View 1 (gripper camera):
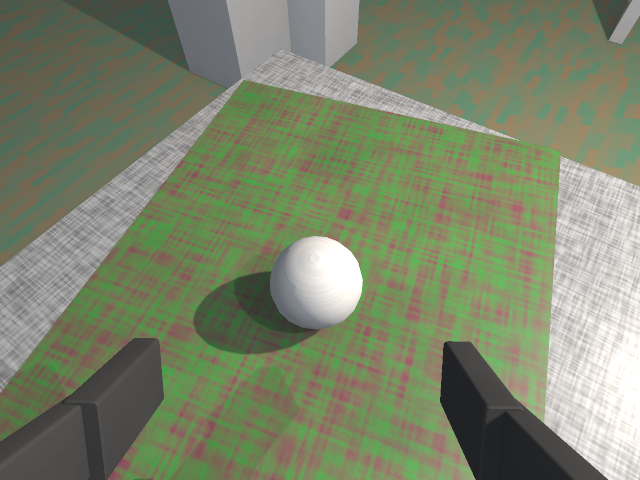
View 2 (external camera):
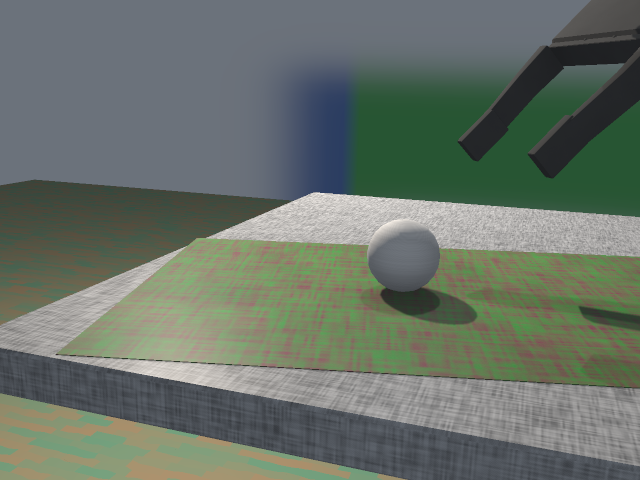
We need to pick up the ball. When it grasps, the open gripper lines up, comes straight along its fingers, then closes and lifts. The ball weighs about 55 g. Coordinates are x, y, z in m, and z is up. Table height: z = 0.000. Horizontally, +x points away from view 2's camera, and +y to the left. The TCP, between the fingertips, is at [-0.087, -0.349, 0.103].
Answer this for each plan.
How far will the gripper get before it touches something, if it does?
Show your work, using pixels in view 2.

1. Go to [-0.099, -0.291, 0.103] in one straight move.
Path of the gripper's tip: [500, 158] to [428, 157]
Height above the table: 0.103 m to 0.103 m
Nothing is in the way.
Answer: All the way
